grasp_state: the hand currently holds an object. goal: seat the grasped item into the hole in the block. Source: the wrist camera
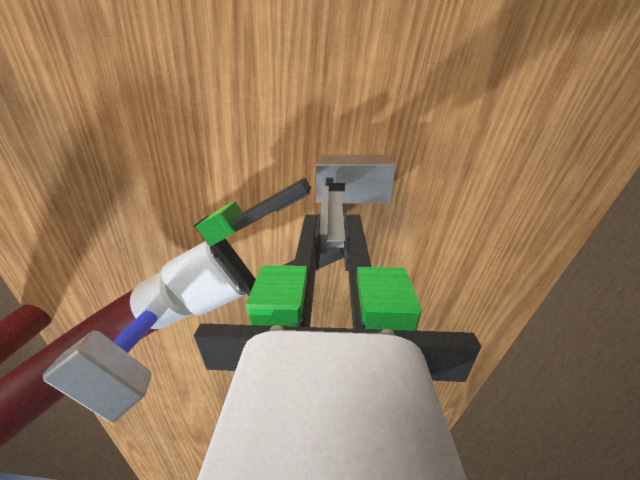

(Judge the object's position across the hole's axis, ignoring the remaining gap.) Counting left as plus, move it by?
-3.1 mm
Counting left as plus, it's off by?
3.1 mm
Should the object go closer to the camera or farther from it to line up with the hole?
Closer
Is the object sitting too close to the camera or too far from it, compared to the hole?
Too far
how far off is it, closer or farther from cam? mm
farther, 2.0 mm
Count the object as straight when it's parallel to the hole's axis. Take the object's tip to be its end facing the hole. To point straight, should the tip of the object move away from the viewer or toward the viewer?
away
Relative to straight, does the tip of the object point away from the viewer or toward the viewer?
toward
